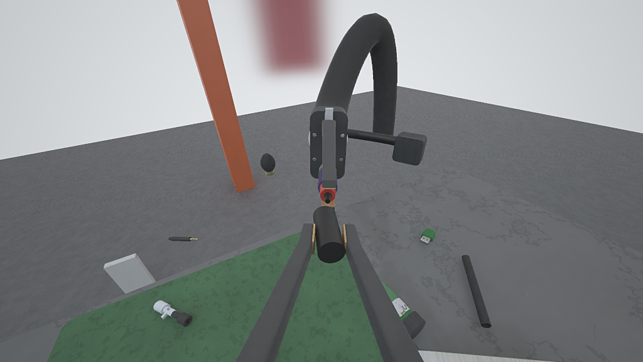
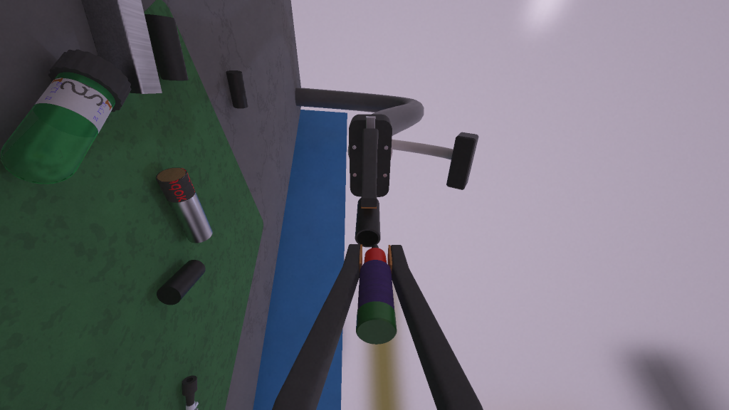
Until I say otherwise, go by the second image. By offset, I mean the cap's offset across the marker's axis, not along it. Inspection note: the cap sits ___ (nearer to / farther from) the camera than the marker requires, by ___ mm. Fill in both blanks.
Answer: Farther from, 2.5 mm
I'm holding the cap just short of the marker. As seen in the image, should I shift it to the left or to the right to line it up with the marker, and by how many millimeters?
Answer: To the right, 5.0 mm
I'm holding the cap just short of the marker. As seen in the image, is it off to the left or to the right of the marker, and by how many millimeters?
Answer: To the left, 5.0 mm
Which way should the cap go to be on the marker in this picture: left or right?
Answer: right
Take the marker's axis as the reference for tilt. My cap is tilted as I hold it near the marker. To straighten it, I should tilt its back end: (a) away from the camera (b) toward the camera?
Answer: a
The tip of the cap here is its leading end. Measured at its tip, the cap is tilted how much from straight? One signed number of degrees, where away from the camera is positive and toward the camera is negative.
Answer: +7°
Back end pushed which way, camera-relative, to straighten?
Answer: Away from the camera.
